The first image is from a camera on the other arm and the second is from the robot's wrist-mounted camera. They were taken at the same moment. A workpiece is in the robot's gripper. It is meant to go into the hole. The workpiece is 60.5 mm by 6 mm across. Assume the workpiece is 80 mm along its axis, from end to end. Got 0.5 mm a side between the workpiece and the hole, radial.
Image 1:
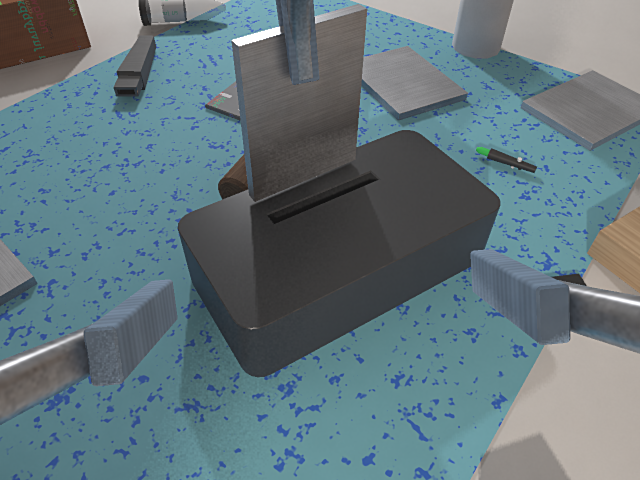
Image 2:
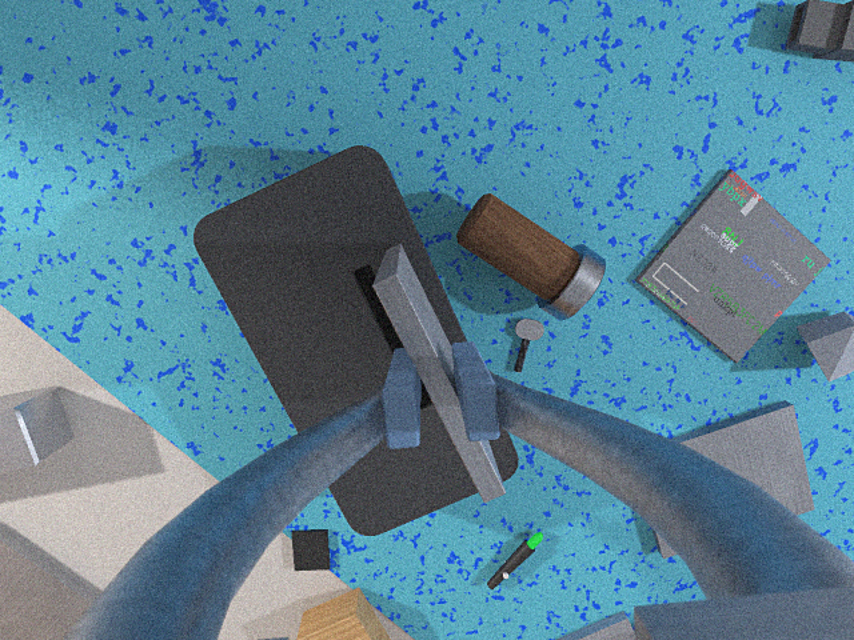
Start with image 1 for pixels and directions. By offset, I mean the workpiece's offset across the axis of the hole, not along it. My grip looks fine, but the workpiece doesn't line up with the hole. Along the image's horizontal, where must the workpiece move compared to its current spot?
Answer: To the right of it.
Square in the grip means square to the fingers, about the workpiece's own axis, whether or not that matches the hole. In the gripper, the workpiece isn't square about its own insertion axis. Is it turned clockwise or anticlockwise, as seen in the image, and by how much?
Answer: anticlockwise, 20°
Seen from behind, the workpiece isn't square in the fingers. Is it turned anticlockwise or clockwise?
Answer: anticlockwise
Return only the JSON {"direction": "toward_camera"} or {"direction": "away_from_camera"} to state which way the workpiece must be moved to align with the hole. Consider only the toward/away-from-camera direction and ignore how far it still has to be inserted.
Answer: {"direction": "toward_camera"}
